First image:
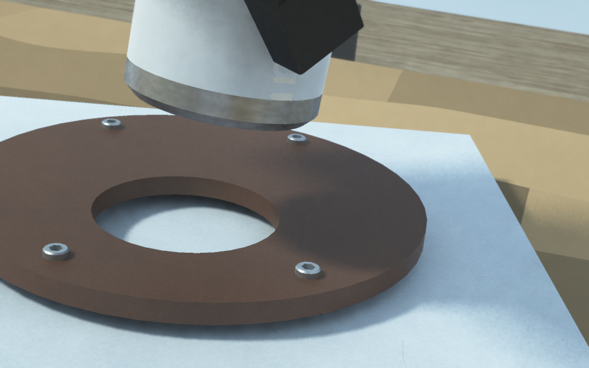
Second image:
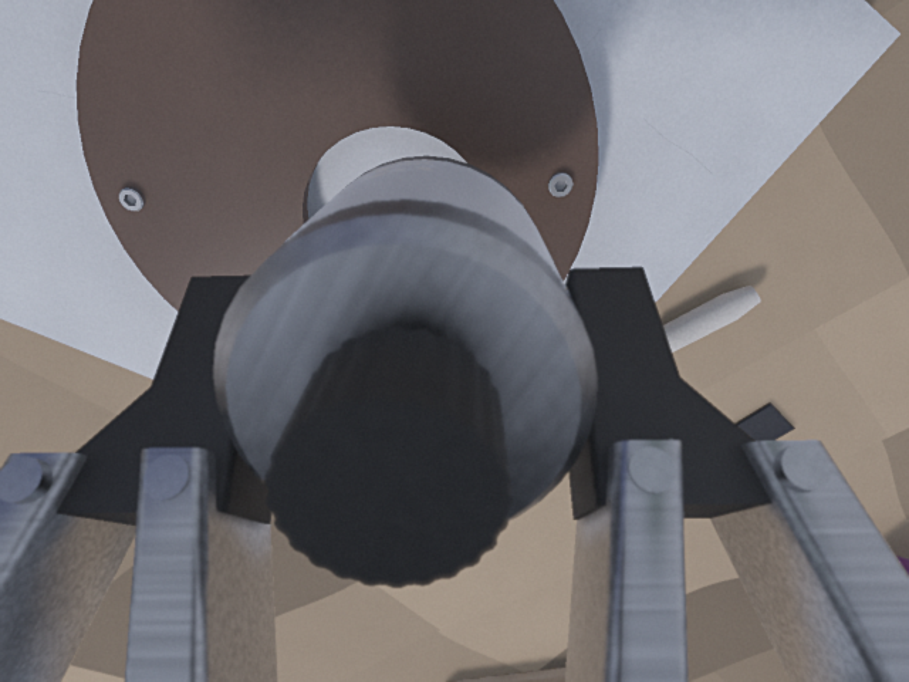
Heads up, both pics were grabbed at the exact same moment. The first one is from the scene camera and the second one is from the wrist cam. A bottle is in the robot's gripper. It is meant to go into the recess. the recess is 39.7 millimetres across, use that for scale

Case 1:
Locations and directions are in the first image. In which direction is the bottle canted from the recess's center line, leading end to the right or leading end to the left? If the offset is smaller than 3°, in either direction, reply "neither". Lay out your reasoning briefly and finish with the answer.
Leading end at [220, 103]
10 mm back along its center line: [229, 53]
If it were straight, that would be at [223, 54]
The difference has a component of 5.6 px to the right
At about 5.18 px/mm, that's 5.6 / 5.18 = 1.1 mm
Its rear end leans asin(1.1 / 10) = 6° that way, so its leading end points to the left
Answer: left

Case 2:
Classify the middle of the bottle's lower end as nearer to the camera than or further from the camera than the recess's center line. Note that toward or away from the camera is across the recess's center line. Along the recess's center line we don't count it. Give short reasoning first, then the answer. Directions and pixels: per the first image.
The first image: leading end at [220, 103], recess at [186, 211]
The second image: leading end at [428, 272], recess at [396, 224]
Let g be the gap along the axis, d the offset away from the first image's camera, and s the offset to the right in the first image
s ≈ 5.4 mm
In the first image it looks 21.6 mm out along the axis: 0.92 g + 0.4 d - 0.01 s = 21.6
In the second image it looks 7.4 mm across the axis (right is positive): -0.98 d + 0.2 s = 7.4
Solving: g = 26.3 mm, d = -6.4 mm
Answer: nearer

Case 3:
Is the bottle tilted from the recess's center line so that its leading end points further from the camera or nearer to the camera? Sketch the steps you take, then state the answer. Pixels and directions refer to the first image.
Leading end at [220, 103]
10 mm back along its center line: [229, 53]
If it were straight, that would be at [223, 54]
The difference has a component of 0.9 px further from the camera
At about 1.34 px/mm, that's 0.9 / 1.34 = 0.7 mm
Its rear end leans asin(0.7 / 10) = 4° that way, so its leading end points nearer to the camera
Answer: nearer
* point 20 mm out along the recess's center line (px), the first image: [191, 122]
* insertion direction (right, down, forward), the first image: [-0.10, 0.92, 0.37]
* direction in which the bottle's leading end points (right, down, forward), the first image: [-0.20, 0.94, 0.29]
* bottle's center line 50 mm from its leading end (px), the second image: [396, 460]
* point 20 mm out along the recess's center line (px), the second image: [385, 264]
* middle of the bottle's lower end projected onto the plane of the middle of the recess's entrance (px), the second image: [434, 217]
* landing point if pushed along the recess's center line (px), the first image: [211, 225]

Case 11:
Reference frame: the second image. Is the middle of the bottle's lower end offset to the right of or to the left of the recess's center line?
right
